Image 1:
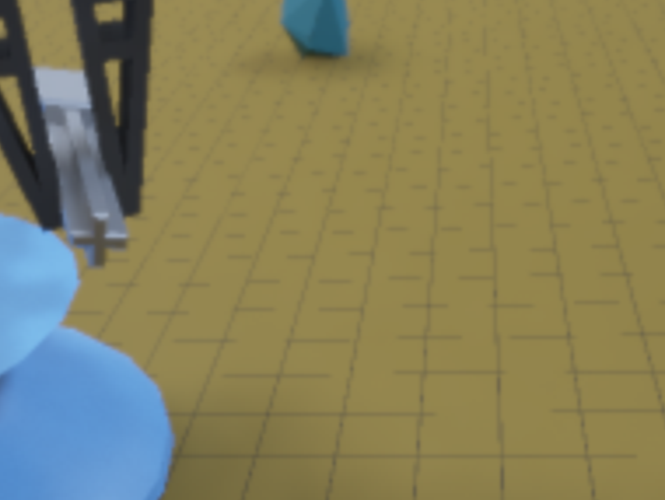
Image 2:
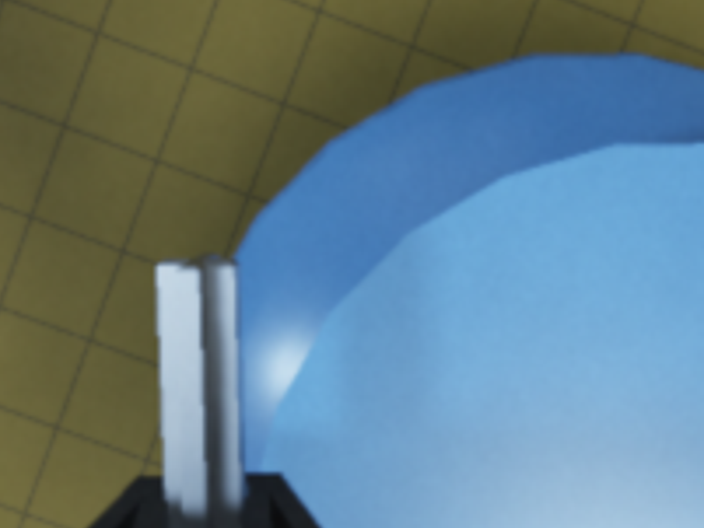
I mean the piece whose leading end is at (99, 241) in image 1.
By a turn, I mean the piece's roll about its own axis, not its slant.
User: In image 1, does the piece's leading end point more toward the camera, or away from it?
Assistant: toward
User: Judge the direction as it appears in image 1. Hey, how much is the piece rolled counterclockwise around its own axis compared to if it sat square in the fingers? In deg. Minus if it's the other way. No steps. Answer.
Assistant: -15
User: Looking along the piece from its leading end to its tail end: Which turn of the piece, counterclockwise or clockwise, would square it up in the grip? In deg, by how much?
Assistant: 15° counterclockwise
